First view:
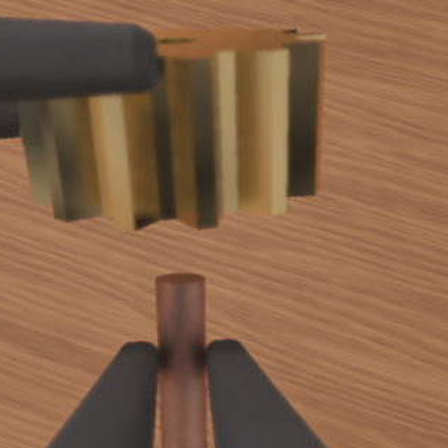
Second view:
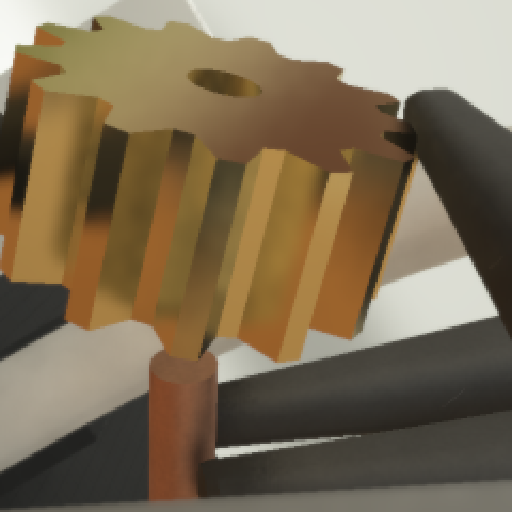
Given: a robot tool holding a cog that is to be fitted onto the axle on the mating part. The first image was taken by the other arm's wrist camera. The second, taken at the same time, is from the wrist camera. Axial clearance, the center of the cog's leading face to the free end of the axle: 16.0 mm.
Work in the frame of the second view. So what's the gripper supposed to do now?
Swing the cog's tail end 11° left, pivoting on its leading end. Then push it straight on.

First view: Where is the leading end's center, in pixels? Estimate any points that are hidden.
(177, 182)

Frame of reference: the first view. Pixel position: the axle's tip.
(180, 278)

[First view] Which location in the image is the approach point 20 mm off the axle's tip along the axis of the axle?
(177, 157)

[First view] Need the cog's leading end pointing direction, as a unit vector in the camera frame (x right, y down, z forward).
[0.04, 0.87, 0.48]

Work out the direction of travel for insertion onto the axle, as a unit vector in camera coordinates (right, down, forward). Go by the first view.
[0.01, 0.95, 0.31]

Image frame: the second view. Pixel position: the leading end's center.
(185, 248)

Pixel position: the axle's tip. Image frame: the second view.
(184, 364)

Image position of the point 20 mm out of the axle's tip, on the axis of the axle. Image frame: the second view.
(186, 218)

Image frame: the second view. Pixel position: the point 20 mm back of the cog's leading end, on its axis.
(221, 94)

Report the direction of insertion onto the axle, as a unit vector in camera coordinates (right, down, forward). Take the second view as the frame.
[-0.04, 0.94, 0.33]

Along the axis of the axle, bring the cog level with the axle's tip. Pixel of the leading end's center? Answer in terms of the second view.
(183, 364)

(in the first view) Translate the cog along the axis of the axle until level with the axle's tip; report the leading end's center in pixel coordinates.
(180, 278)
